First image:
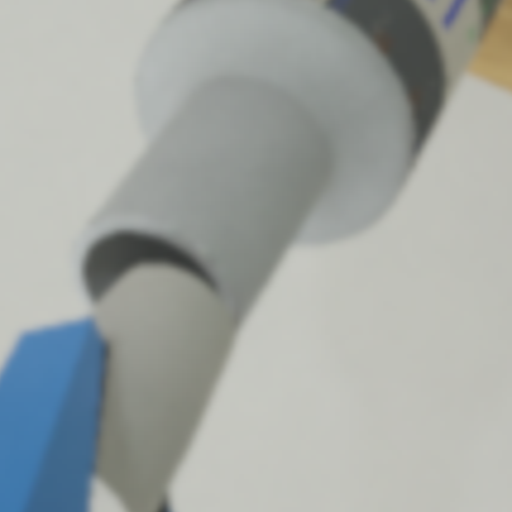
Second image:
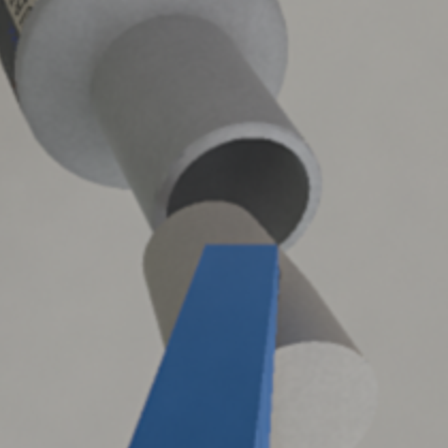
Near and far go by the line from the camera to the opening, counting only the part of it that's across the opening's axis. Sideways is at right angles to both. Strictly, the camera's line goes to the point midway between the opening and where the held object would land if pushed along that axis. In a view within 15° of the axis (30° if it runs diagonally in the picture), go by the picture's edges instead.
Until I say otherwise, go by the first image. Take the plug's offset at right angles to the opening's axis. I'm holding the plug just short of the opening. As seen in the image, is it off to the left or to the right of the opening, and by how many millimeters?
To the right, 3.9 mm

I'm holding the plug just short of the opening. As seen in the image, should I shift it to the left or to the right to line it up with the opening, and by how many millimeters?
To the left, 3.9 mm

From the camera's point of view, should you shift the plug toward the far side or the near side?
The far side

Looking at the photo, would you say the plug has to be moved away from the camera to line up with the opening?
Yes
